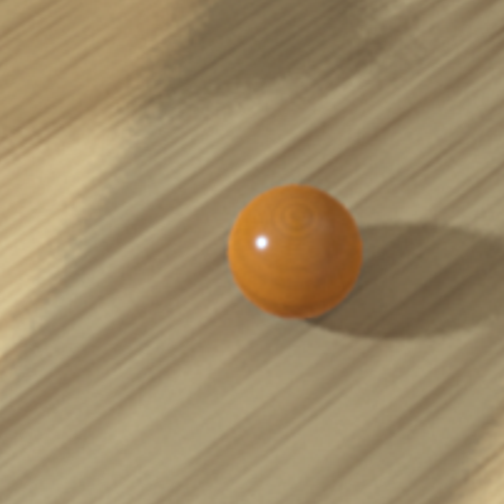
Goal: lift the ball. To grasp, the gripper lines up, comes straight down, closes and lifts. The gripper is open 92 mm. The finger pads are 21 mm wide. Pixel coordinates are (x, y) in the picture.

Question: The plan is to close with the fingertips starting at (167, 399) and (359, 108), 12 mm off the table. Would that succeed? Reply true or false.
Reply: true
